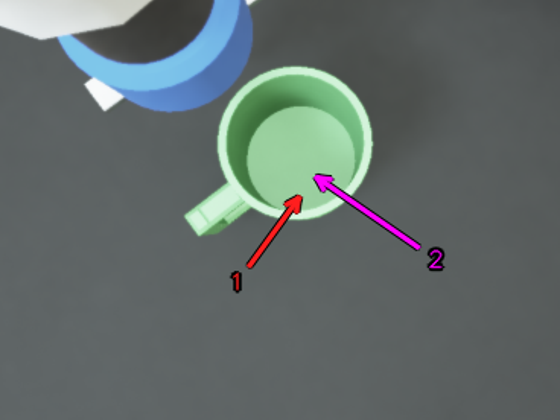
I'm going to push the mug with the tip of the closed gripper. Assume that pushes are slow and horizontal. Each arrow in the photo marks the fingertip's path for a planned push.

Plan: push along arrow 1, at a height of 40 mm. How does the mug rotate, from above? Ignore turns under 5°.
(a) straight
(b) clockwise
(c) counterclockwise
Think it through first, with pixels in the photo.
The push goes from (249, 265) to (298, 198).
In the photo, it goes mostly up.
The center of mass is at (289, 160).
The push's line passes right of the center of mass.
Pushing up, right of the center of mass, turns it counterclockwise.
Answer: c
